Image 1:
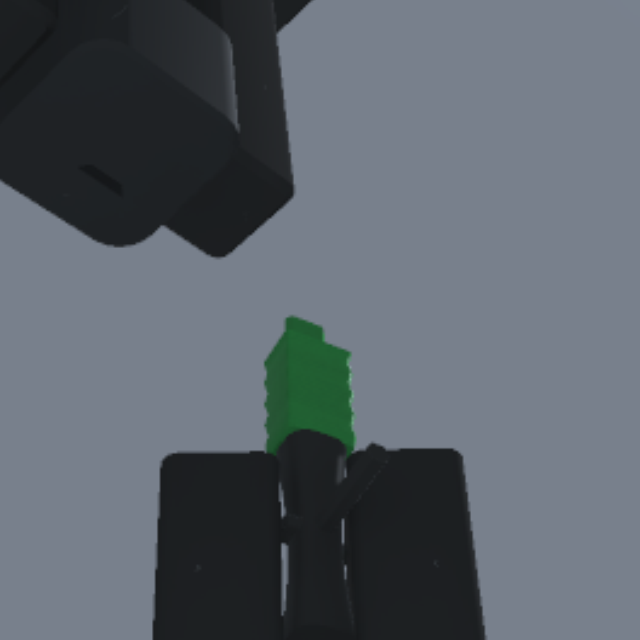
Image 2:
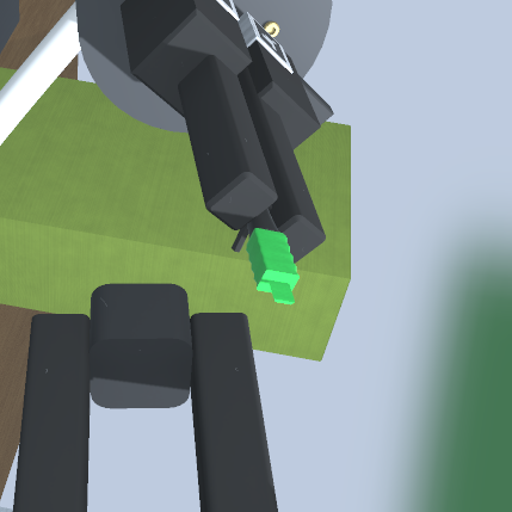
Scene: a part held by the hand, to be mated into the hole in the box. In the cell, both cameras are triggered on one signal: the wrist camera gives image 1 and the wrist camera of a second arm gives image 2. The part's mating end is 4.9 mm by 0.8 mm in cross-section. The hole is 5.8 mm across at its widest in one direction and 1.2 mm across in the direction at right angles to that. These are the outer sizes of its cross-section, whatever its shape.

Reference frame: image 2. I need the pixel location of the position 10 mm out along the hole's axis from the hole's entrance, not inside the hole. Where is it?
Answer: (144, 274)
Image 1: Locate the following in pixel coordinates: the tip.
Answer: (306, 323)
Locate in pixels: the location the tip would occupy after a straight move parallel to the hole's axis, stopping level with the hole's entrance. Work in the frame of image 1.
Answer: (305, 321)
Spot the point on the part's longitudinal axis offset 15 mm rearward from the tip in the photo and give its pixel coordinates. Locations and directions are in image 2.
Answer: (269, 255)
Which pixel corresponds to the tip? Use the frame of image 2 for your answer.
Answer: (283, 302)
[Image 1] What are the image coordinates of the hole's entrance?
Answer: (103, 178)
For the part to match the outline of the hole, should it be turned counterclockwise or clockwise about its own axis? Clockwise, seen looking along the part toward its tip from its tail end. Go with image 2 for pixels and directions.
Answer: Clockwise
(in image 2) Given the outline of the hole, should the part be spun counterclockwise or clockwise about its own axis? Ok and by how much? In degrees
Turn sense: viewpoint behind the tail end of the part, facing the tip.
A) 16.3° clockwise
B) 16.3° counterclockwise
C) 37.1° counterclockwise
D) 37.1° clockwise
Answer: A
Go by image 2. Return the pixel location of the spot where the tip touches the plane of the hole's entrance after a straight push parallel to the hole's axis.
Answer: (284, 303)
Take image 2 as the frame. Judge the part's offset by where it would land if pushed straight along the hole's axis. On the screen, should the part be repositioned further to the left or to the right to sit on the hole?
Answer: It should be repositioned further to the left.
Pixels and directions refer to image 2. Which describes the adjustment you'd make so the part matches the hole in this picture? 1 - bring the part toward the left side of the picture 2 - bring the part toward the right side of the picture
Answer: 1
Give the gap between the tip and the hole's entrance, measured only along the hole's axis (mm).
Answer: 0.3
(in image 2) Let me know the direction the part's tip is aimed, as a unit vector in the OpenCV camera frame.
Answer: [0.09, 0.71, -0.70]
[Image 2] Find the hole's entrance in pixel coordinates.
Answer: (145, 307)
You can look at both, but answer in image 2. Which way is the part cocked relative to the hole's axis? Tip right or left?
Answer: Right
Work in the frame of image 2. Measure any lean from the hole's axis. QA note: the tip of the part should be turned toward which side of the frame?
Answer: Left
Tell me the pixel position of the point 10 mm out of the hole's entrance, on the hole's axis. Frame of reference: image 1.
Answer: (103, 244)
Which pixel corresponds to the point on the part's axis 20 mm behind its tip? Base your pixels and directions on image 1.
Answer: (311, 451)
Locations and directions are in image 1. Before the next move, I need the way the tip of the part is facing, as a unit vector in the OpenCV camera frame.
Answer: [-0.06, -0.71, 0.70]
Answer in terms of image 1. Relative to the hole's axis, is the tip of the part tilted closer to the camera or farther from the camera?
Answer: Farther
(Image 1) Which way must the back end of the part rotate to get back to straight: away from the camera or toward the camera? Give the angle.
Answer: Away from the camera, 2.6°
